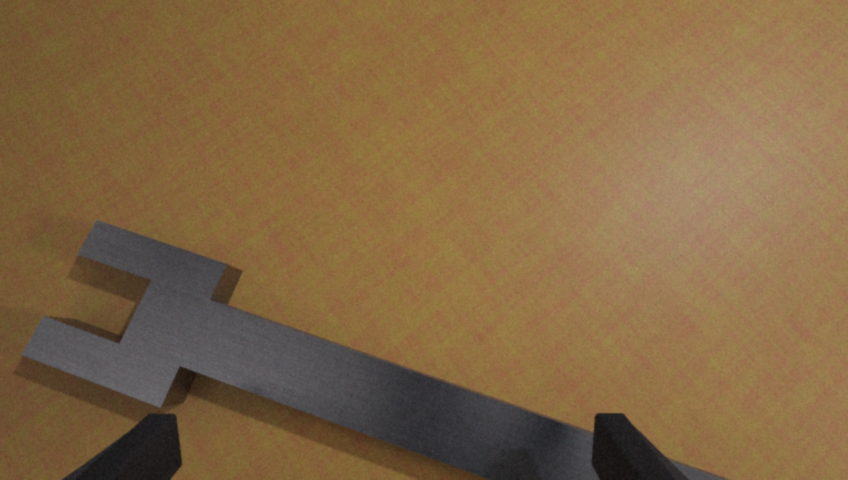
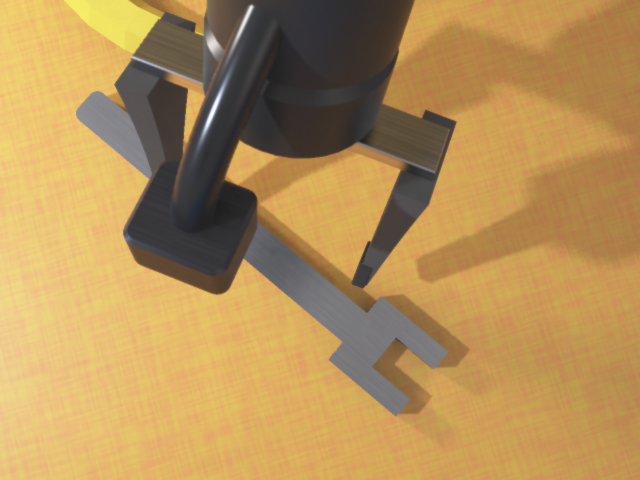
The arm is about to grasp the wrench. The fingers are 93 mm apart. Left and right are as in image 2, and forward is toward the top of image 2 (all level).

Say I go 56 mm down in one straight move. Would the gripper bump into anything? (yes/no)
yes
